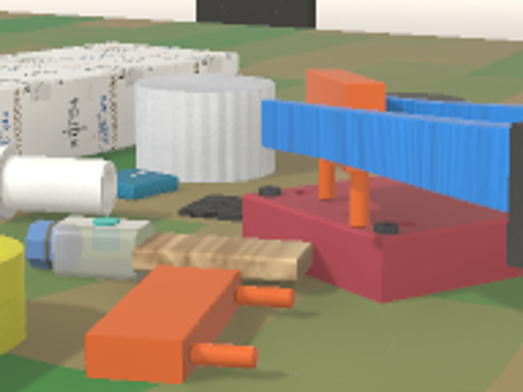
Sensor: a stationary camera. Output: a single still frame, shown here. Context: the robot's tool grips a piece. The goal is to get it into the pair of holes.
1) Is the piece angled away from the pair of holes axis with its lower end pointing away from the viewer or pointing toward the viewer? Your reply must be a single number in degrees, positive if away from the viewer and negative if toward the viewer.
-4
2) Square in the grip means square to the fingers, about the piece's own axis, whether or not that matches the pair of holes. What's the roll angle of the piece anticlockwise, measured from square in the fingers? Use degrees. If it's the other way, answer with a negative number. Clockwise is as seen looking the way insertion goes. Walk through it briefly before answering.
Across its lower end, its midline runs from (333,212) to (350,212)
Square in the fingers, that would run from (335,213) to (349,211)
So it's rolled about 26° clockwise
Answer: -26
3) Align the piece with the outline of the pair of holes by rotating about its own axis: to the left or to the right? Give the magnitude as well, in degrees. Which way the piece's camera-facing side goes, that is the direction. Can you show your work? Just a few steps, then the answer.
Across its lower end, its midline runs from (333,212) to (350,212)
Matched to the pair of holes, that would run from (335,213) to (349,211)
So it's rolled about 26° to the left
Answer: Right, 26°
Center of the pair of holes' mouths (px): (352,207)
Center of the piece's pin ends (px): (342,212)
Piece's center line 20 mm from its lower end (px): (342,133)
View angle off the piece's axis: 81°
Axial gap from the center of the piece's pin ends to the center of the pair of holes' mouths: 1.7 mm
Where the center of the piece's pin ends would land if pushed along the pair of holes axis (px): (341,219)
